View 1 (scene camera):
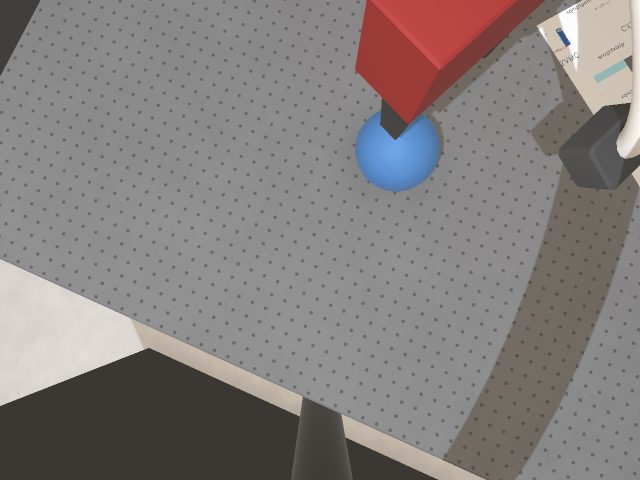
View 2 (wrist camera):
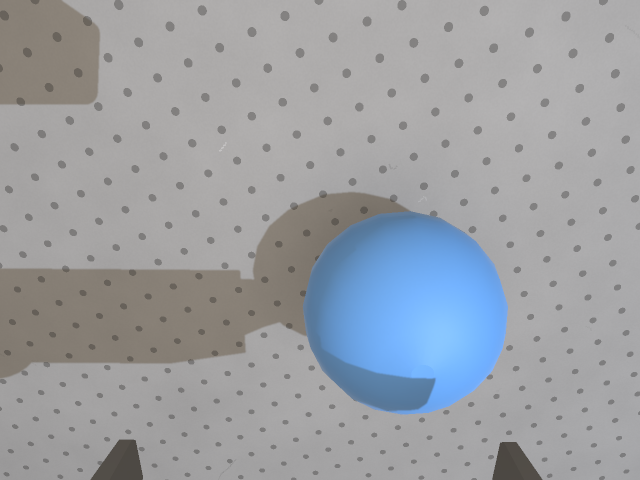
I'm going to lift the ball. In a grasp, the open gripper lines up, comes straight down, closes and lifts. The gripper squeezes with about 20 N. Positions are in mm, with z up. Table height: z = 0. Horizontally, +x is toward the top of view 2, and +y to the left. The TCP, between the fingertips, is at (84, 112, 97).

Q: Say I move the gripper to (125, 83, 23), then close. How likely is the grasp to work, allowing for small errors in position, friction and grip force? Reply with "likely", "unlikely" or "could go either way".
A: unlikely

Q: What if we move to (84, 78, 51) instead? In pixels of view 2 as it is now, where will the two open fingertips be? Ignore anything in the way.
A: (289, 349) and (546, 351)

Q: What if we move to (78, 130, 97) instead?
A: (75, 477) and (423, 479)
